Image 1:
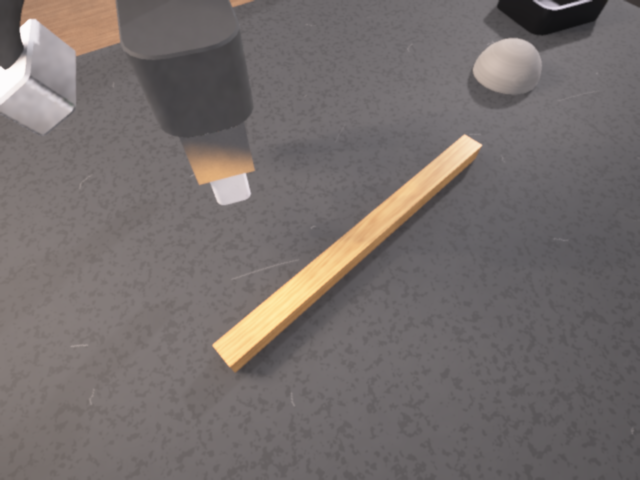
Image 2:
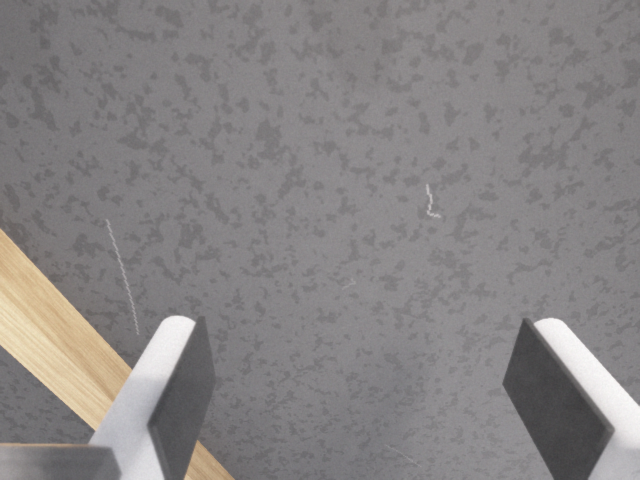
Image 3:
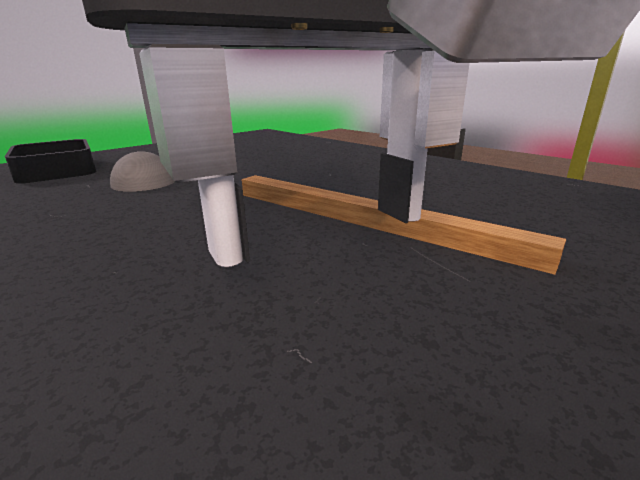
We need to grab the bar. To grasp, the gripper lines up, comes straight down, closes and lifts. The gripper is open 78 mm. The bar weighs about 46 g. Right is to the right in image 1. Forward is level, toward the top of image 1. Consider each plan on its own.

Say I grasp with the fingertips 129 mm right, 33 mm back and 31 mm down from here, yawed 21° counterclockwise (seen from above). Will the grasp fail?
No

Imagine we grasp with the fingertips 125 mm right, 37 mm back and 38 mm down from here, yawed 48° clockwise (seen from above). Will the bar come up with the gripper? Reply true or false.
false

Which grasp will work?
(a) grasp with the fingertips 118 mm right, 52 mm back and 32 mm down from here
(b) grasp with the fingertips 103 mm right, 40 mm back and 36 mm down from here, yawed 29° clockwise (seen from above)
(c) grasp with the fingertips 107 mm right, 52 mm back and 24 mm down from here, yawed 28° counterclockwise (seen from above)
(a)

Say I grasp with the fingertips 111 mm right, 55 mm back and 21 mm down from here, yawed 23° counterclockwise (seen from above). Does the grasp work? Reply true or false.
false

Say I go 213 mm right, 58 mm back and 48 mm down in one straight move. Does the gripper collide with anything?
Yes

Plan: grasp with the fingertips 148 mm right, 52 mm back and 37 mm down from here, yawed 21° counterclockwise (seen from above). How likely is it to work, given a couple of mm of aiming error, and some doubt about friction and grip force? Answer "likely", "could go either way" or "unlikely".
likely
